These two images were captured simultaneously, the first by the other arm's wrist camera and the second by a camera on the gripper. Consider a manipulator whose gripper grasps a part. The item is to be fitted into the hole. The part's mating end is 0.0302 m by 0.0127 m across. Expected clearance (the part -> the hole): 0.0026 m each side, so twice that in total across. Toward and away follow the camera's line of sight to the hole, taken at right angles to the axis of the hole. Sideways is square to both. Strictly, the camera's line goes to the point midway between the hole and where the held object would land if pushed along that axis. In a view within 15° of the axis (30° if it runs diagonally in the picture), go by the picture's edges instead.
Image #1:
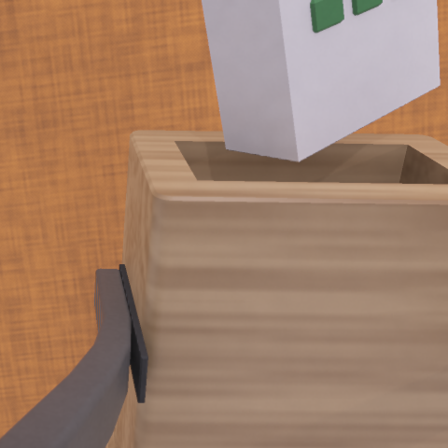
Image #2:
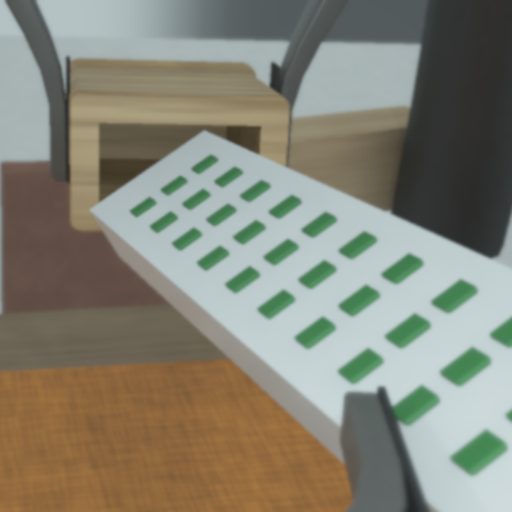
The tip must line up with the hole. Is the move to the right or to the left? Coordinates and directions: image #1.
Left
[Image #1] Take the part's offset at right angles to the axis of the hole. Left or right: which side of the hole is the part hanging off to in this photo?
right
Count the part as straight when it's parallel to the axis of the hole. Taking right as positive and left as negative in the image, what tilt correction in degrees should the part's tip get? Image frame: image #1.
-14°
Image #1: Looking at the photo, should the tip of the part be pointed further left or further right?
It should be pointed further left.
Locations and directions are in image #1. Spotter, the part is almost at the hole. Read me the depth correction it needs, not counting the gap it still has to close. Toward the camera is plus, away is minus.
+6.5 mm
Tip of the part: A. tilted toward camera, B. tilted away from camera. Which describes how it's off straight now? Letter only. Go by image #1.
B
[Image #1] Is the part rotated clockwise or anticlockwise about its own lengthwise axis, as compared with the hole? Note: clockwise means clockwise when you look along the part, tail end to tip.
Anticlockwise
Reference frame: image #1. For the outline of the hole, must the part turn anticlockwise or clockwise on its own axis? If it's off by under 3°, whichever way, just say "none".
Clockwise
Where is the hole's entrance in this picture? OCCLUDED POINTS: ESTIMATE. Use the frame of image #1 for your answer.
(311, 160)
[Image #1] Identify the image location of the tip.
(334, 118)
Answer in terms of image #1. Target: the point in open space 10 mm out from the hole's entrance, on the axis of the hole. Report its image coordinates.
(323, 89)
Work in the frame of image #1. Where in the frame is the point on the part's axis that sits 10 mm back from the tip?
(327, 49)
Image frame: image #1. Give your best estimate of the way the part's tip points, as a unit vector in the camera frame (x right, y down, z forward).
[0.25, 0.89, 0.38]
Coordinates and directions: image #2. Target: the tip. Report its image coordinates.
(161, 193)
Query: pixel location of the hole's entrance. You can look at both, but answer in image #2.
(179, 165)
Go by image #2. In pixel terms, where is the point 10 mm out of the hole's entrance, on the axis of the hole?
(184, 175)
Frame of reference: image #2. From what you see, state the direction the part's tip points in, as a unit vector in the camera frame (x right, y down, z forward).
[-0.37, -0.33, 0.87]
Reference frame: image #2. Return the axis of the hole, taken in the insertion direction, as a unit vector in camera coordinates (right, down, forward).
[-0.12, -0.35, 0.93]
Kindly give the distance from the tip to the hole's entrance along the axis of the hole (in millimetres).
4.8 mm
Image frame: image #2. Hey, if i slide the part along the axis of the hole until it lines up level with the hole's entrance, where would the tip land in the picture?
(159, 188)
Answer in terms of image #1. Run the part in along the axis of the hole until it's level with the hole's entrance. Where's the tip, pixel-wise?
(328, 150)
